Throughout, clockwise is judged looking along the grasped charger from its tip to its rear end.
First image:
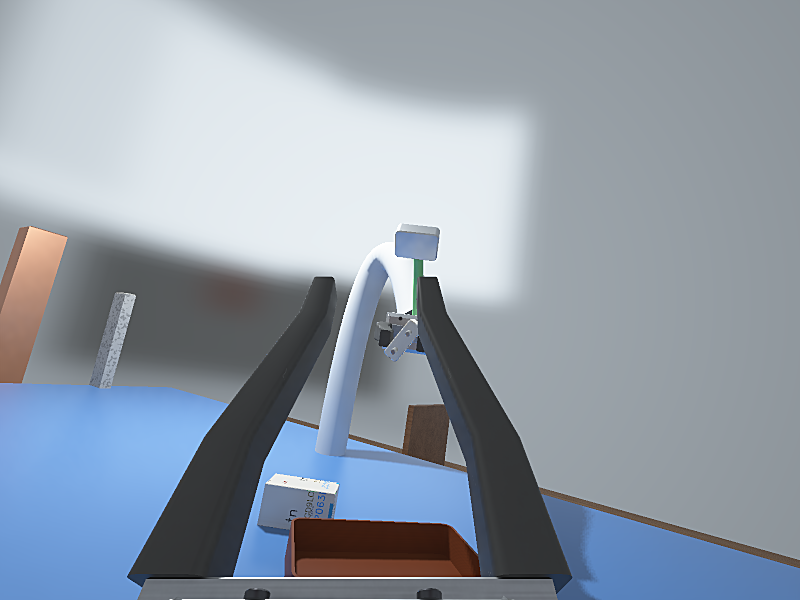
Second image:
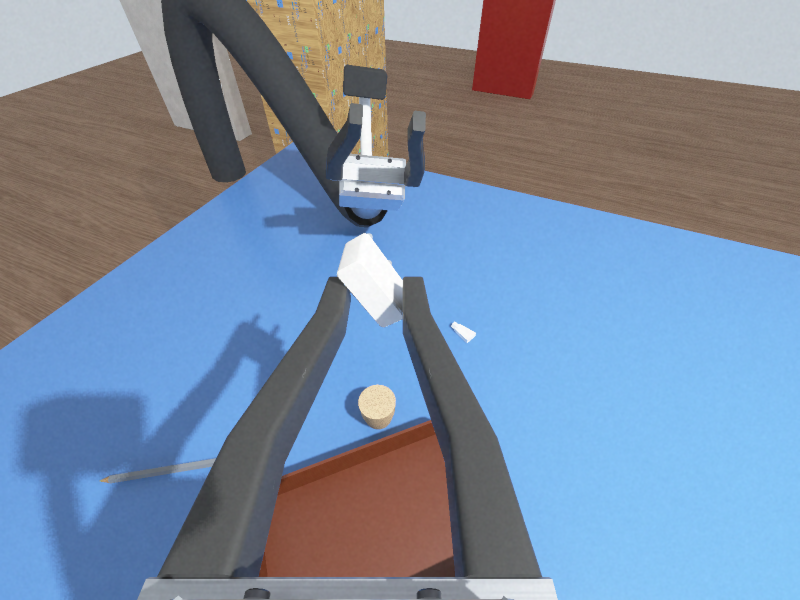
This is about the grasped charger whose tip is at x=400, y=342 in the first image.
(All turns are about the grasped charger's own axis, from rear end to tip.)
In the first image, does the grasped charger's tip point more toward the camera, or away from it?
toward
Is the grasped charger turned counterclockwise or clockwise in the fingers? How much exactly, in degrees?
clockwise, 32°
